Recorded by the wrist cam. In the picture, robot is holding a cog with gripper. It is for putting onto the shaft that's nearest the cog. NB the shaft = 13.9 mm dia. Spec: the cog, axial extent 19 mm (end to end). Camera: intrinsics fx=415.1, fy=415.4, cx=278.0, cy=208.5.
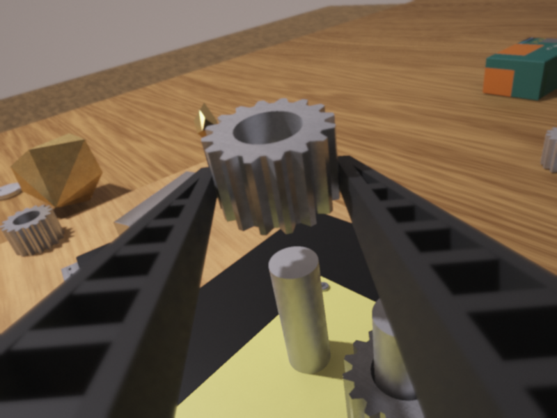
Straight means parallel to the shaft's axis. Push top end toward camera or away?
away

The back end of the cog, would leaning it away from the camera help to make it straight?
Yes

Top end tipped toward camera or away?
toward
